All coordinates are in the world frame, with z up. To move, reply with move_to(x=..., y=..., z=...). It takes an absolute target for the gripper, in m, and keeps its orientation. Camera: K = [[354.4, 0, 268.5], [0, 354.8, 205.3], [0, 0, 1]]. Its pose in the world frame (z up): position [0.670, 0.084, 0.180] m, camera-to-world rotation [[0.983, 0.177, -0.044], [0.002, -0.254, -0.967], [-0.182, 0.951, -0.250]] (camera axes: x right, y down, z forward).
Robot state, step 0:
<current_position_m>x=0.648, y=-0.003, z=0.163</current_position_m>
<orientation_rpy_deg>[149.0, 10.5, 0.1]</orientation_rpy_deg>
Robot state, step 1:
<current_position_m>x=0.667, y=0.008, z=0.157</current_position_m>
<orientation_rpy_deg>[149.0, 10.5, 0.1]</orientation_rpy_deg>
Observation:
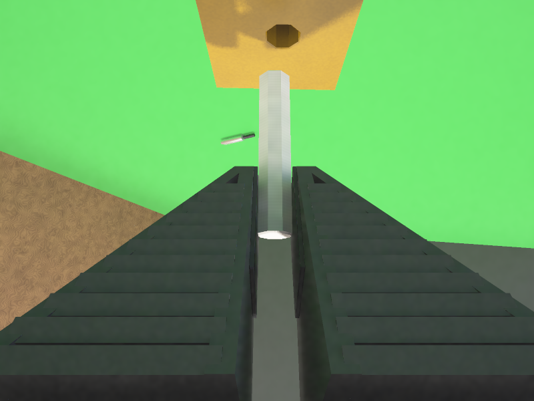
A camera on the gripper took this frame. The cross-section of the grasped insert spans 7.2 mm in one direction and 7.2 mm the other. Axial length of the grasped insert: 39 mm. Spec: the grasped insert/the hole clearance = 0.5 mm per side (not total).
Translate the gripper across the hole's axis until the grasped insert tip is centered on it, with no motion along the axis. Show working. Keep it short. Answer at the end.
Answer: Now at x=0.667, y=0.008, z=0.157
Move by x=0.002, y=-0.002, z=0.000
x: 0.667 + 0.002 = 0.669
y: 0.008 - 0.002 = 0.006
z: 0.157 + 0.000 = 0.157
=> move_to(x=0.669, y=0.006, z=0.157)
